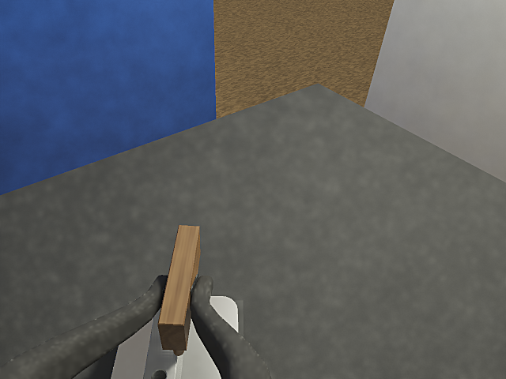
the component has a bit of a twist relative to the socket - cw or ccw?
cw
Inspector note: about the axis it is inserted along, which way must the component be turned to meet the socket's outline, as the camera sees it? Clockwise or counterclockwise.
counterclockwise
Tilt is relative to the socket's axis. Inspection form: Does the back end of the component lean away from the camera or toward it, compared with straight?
The back end leans 2° toward the camera.
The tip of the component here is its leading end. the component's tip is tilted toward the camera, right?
no
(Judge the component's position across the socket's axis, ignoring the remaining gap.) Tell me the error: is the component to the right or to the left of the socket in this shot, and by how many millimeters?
To the right, 10.9 millimeters
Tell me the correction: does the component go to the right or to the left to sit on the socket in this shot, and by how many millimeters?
To the left, 10.9 millimeters
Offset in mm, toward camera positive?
-7.1 mm
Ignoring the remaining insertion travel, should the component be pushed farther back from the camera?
No.
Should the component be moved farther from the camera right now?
No
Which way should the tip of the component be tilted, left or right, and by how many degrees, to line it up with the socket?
Right, 2 degrees
